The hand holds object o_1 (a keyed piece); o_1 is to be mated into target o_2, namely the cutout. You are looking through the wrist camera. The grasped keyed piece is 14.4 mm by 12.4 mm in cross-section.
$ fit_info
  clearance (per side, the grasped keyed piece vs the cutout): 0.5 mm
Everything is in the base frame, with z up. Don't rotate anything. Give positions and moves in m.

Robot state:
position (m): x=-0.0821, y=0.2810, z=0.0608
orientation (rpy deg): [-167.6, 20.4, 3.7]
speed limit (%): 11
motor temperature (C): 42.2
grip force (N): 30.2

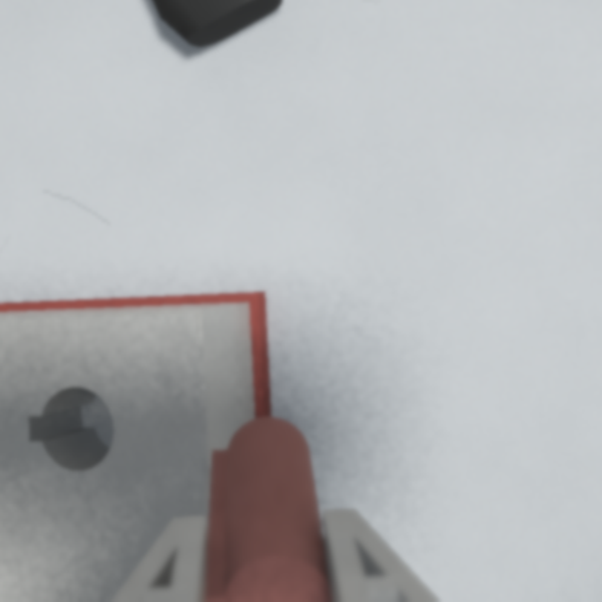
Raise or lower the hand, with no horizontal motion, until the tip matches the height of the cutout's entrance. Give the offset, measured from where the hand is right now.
x=0.0000, y=0.0000, z=-0.0046
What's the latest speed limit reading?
11%
